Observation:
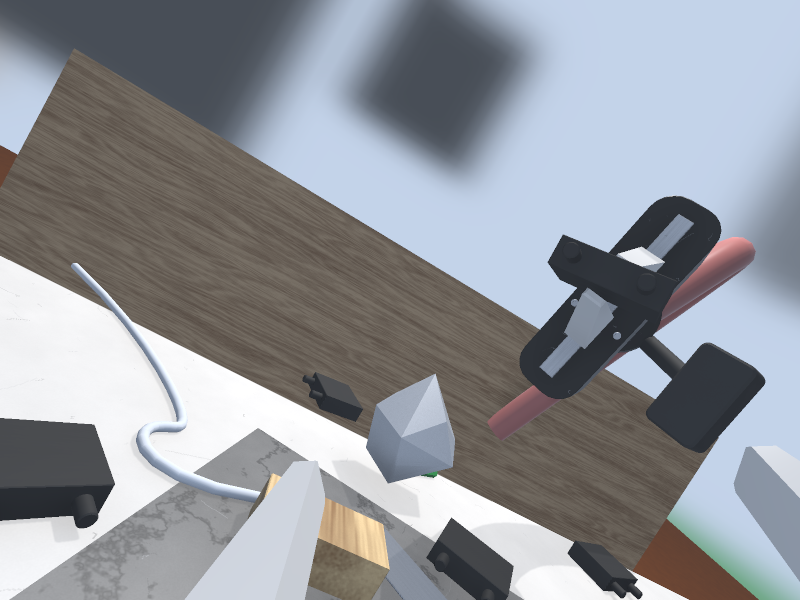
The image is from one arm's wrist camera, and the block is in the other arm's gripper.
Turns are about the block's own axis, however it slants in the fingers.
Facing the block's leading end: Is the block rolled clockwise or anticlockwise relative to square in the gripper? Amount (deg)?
anticlockwise, 12°
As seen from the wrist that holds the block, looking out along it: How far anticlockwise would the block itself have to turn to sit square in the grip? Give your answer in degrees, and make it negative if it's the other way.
12
